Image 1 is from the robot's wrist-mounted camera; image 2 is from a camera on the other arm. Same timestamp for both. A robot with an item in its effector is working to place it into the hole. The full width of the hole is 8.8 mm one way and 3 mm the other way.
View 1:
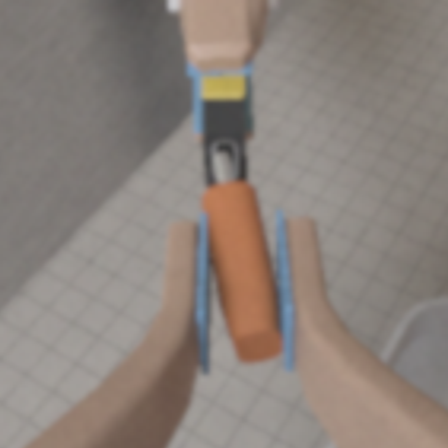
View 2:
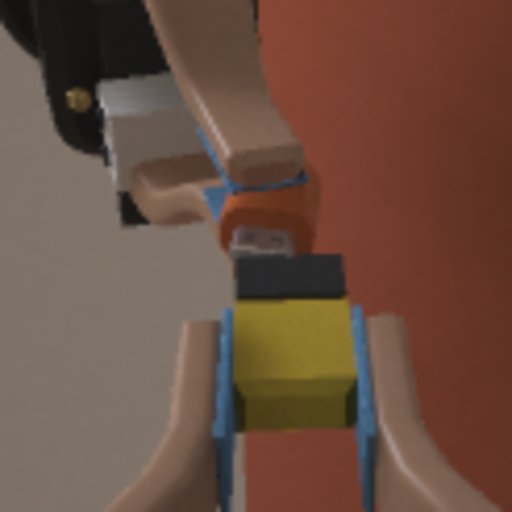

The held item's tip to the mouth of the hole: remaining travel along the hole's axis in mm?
4 mm
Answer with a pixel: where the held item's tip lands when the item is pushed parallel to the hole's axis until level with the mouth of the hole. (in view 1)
[223, 146]
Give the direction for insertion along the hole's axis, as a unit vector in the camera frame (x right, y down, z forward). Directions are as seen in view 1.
[-0.04, -0.71, 0.70]
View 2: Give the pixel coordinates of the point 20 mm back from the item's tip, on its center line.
[275, 198]
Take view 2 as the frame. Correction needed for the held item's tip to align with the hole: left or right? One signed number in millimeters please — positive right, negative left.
4
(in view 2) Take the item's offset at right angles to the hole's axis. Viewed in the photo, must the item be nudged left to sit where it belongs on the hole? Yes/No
No
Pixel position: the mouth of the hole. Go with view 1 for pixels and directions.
[225, 161]
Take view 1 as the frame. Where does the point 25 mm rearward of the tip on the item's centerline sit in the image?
[252, 313]
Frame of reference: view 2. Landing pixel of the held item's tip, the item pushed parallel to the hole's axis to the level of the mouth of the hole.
[260, 278]
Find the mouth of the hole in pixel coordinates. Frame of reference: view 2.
[289, 279]
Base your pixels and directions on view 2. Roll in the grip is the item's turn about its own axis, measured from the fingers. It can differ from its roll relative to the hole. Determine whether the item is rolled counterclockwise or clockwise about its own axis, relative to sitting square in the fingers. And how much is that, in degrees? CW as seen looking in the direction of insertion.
Counterclockwise, 6 degrees
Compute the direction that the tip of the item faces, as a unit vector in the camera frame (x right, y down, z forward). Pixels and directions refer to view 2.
[-0.06, 0.39, -0.92]
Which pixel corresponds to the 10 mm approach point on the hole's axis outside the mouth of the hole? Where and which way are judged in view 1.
[226, 209]
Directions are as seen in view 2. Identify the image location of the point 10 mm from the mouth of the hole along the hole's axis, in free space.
[287, 235]
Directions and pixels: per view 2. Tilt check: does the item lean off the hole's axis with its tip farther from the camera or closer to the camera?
Closer
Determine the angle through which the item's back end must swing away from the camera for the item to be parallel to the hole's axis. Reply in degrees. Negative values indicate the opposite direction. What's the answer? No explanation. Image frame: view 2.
-8
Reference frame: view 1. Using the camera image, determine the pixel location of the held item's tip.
[223, 166]
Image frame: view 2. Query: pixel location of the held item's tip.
[260, 259]
